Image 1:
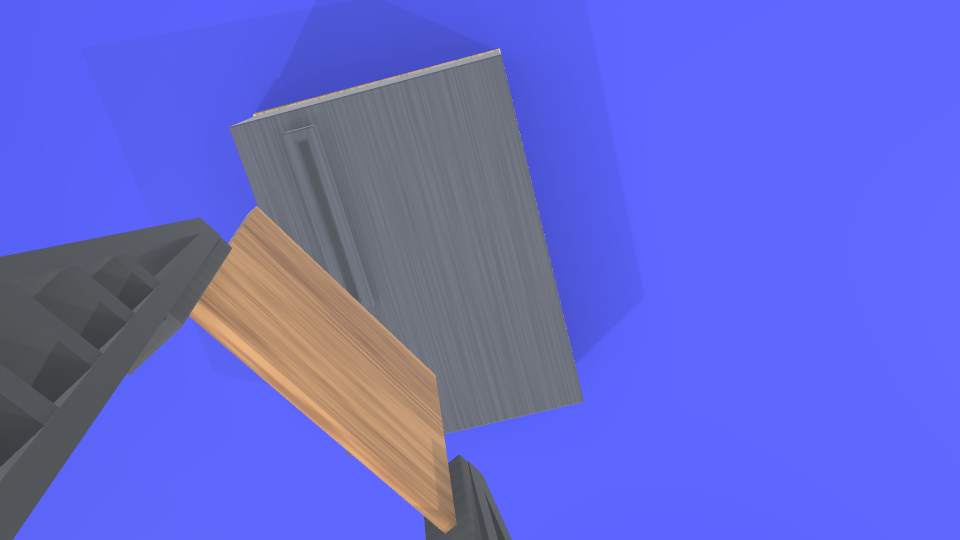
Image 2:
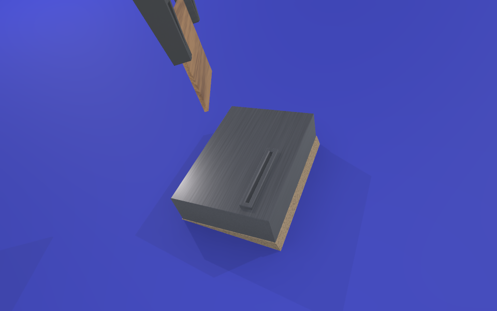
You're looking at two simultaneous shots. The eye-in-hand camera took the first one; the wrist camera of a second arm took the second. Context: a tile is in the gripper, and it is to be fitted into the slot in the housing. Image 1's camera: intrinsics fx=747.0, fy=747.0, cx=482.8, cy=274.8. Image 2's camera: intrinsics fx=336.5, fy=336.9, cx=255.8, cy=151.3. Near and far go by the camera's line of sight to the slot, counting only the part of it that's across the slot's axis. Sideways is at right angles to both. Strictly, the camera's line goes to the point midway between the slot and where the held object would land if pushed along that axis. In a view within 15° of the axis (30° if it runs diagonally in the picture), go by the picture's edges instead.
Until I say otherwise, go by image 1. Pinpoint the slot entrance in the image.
[328, 224]
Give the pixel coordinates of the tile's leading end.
[346, 298]
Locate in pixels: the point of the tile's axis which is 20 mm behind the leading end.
[341, 341]
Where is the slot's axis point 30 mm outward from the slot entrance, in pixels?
[306, 255]
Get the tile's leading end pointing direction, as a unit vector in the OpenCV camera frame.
[-0.12, -0.33, 0.94]
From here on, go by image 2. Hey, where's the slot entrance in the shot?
[259, 175]
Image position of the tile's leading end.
[208, 89]
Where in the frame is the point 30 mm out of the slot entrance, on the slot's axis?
[251, 145]
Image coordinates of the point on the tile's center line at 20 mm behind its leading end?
[195, 58]
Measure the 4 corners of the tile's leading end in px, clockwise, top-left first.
[208, 72], [212, 71], [208, 111], [204, 112]
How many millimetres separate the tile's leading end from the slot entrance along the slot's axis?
72.1 mm
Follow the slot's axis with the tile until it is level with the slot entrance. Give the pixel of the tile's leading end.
[237, 171]
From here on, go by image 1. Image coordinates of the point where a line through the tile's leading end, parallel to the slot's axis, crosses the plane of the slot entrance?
[388, 209]
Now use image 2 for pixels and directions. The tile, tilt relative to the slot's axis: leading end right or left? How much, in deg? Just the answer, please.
4° right
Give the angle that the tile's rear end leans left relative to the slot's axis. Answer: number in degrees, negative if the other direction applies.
4
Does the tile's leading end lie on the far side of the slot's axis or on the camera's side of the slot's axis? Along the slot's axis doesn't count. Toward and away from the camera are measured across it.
far side
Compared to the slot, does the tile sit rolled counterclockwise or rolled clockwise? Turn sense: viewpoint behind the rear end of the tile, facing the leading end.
counterclockwise
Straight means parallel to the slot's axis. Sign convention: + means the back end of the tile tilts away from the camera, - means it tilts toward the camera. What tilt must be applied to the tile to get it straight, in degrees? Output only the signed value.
-6
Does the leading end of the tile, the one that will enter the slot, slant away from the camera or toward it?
toward
